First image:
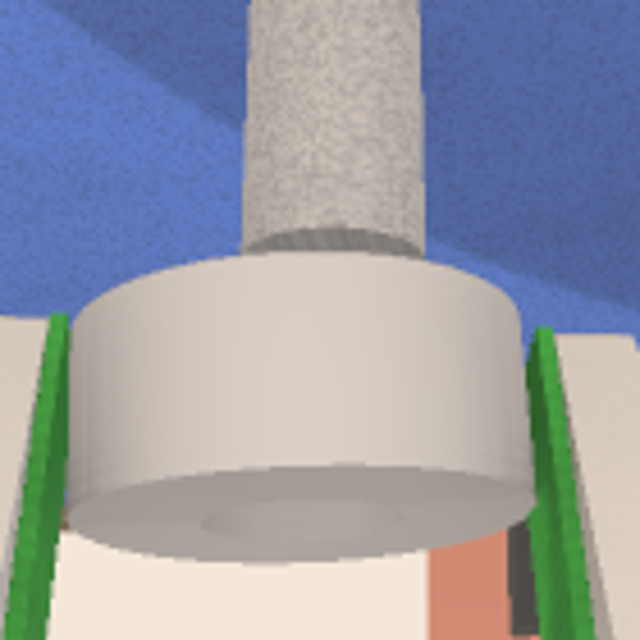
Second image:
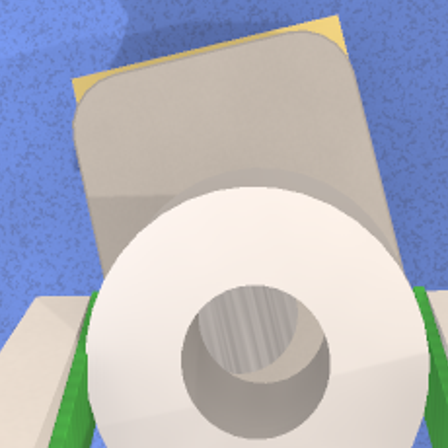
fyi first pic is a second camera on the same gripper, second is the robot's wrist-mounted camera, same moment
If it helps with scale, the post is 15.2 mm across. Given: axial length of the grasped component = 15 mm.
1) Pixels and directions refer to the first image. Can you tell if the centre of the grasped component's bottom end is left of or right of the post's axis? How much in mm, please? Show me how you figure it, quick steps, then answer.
Leading end at [295, 335], post at [333, 263]
Gap along the axis ≈ 5.9 mm
Pushed straight on, it lands at [296, 268]
Its miss has a component of 36.5 px left
Scale that way ≈ 12.14 px/mm
Offset = 36.5 / 12.14 = 3.0 mm
=> Left, 3.0 mm

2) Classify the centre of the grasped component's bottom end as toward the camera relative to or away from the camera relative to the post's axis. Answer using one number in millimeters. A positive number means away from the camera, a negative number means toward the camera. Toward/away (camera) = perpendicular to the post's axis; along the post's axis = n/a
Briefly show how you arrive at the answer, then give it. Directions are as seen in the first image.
The first image: leading end at [295, 335], post at [333, 263]
The second image: leading end at [262, 317], post at [239, 313]
Let g be the gap along the axis, d the offset away from the first image's camera, and s the offset to the right in the first image
s ≈ -3.0 mm
In the first image it looks 5.9 mm out along the axis: 0.93 g + 0.38 d + 0.01 s = 5.9
In the second image it looks 0.3 mm out along the axis: 0.28 g - 0.95 d + 0.12 s = 0.3
Solving: g = 5.9 mm, d = 1.1 mm
=> +1.1

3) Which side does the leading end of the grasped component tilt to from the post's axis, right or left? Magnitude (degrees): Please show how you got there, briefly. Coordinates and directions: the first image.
Leading end at [295, 335]
10 mm back along its center line: [299, 454]
If it were straight, that would be at [292, 454]
The difference has a component of 6.9 px right
At about 12.71 px/mm, that's 6.9 / 12.71 = 0.5 mm
Its back end leans asin(0.5 / 10) = 3° that way, so its leading end points left
=> Left, 3 degrees

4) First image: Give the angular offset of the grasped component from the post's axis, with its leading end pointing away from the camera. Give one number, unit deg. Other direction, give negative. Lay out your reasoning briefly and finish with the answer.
Leading end at [295, 335]
10 mm back along its center line: [299, 454]
If it were straight, that would be at [292, 454]
The difference has a component of 0.1 px toward the camera
At about 3.13 px/mm, that's 0.1 / 3.13 = 0.0 mm
Its back end leans asin(0.0 / 10) = 0° that way
=> 0
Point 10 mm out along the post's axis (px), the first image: [331, 380]
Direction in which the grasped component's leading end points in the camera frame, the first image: [-0.03, -0.89, 0.46]
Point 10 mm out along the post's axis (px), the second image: [237, 338]
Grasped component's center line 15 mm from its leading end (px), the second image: [255, 360]
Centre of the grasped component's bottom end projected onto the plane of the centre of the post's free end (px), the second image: [261, 303]
